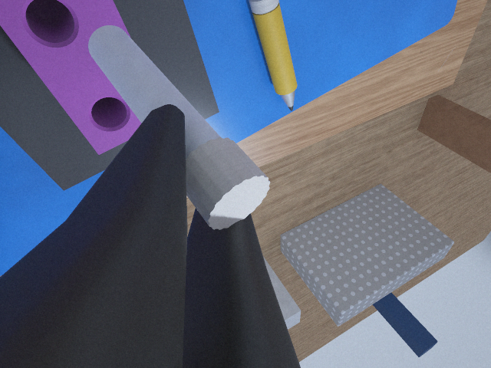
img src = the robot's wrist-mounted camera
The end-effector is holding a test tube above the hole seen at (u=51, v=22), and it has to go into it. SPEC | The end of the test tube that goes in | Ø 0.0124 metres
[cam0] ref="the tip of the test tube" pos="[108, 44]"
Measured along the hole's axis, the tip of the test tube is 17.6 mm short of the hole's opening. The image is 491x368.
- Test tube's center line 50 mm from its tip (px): [196, 150]
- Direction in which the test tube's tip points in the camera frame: [-0.59, -0.67, 0.45]
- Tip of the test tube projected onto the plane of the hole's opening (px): [98, 28]
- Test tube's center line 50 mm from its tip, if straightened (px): [159, 124]

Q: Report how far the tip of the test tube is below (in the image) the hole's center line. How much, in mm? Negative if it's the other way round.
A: 3.7

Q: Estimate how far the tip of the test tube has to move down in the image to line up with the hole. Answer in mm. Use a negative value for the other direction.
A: -3.7

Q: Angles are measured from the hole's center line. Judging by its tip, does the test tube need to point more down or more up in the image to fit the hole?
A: down

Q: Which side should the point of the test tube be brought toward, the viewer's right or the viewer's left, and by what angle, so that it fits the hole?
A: The viewer's right, 8°

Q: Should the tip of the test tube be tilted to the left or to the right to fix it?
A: The tip should be tilted to the right.
